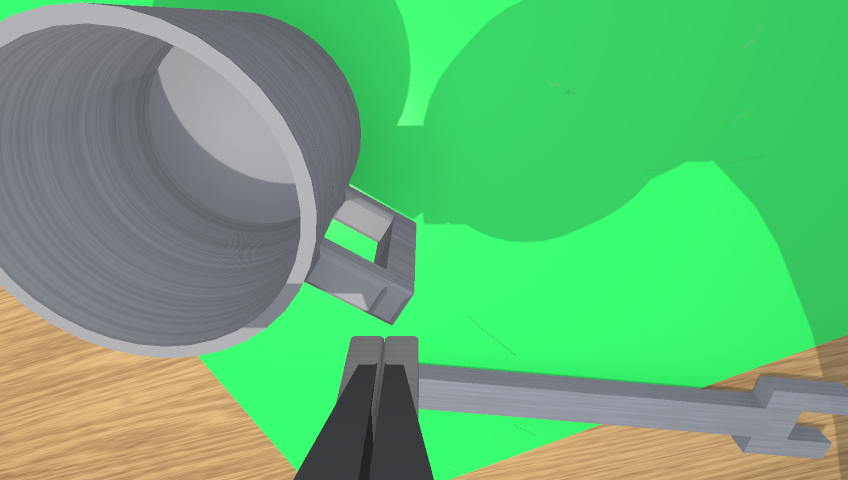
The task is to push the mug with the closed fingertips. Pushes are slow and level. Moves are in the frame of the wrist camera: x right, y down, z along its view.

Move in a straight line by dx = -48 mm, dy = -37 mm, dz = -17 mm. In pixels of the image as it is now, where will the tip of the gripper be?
(169, 217)

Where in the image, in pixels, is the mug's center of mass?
(235, 162)

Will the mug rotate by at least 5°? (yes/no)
no

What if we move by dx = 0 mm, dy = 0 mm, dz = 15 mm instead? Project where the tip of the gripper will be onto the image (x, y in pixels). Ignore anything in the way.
(389, 348)

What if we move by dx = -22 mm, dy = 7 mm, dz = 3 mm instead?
(305, 383)

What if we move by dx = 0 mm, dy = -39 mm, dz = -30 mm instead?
(373, 206)

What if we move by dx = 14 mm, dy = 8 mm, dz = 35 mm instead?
(436, 358)

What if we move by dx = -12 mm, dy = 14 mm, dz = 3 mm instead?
(341, 411)

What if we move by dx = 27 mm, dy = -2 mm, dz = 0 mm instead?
(489, 353)

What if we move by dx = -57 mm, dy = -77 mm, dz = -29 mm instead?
(94, 21)
